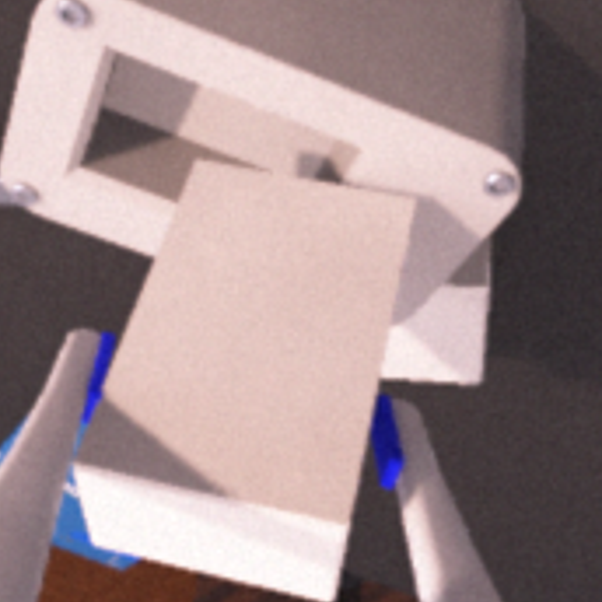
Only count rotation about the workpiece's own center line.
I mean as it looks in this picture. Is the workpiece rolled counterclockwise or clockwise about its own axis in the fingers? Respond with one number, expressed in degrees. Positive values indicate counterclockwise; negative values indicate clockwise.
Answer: +13
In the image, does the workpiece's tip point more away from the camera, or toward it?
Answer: Away
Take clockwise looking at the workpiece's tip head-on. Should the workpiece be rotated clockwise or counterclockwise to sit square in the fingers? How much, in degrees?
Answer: 13° counterclockwise
